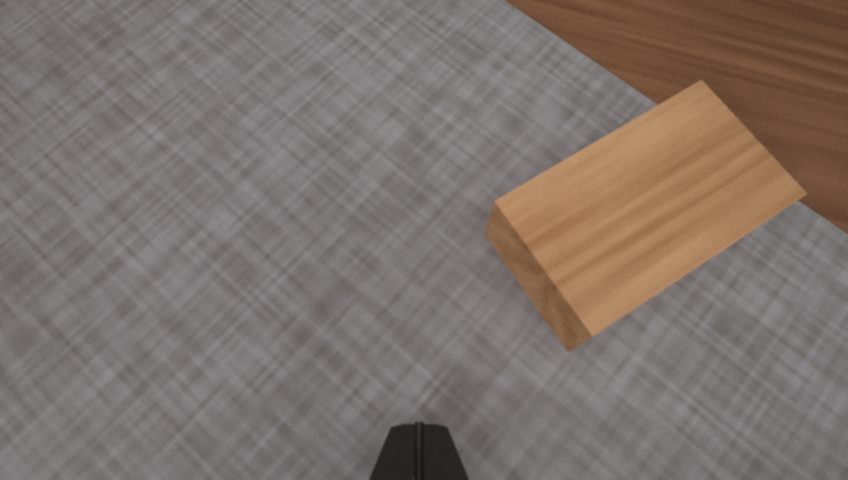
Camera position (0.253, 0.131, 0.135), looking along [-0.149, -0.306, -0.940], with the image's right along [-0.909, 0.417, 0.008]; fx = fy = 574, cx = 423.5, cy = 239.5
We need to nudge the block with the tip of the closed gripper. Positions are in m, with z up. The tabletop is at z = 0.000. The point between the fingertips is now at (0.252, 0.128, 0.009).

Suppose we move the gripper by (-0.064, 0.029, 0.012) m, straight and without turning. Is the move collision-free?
Yes.

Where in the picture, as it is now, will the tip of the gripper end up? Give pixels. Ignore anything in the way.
(788, 431)

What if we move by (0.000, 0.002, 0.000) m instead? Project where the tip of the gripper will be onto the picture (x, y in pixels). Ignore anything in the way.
(424, 445)
